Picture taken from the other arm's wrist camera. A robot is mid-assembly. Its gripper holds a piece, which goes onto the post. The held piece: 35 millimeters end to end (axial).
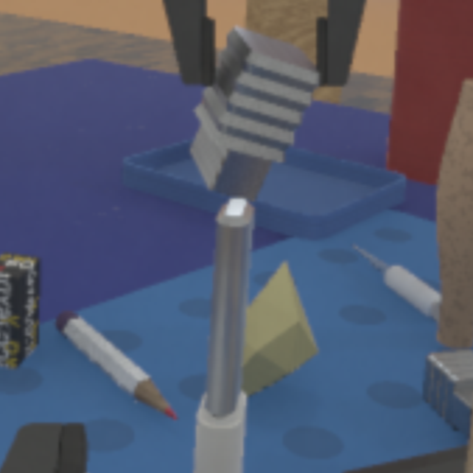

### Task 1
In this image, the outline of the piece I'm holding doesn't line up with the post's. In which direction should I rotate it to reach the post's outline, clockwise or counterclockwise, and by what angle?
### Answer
Clockwise, 24.7°.

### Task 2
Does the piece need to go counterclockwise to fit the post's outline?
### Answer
No

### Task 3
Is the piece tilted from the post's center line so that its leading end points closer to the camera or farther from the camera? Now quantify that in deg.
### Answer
Farther, 4.5°

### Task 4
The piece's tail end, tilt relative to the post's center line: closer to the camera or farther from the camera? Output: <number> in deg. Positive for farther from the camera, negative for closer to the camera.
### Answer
-4.5

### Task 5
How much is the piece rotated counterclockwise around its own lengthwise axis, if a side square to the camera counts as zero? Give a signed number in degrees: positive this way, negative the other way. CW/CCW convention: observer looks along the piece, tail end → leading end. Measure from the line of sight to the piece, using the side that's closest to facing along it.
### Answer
23.7

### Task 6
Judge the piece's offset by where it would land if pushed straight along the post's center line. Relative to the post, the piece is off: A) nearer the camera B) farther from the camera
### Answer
B

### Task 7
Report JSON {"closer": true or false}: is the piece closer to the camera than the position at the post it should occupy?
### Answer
{"closer": false}

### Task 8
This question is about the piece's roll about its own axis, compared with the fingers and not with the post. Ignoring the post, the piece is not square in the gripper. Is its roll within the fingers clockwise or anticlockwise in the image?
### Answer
Anticlockwise

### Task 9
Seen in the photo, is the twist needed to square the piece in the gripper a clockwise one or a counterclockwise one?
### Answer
It's a clockwise twist.

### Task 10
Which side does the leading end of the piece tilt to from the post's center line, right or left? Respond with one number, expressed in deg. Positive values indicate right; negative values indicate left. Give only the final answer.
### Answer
-18.8

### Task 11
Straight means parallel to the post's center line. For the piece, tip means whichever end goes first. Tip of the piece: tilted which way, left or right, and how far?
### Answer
18.8° to the left

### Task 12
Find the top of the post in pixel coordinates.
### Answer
(236, 206)

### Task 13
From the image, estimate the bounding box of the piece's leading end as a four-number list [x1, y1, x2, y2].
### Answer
[189, 149, 255, 203]

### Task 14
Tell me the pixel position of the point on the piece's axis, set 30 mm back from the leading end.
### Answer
(269, 66)

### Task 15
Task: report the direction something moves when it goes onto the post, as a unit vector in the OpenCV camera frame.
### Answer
[-0.06, 0.98, 0.20]

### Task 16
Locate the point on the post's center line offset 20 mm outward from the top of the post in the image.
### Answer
(241, 126)

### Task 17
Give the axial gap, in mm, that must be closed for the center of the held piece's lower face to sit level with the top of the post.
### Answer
6.5 mm

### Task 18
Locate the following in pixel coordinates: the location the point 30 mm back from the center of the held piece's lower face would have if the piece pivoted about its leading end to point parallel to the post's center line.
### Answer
(229, 55)

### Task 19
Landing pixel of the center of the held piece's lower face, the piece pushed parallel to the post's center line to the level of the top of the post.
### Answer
(219, 201)
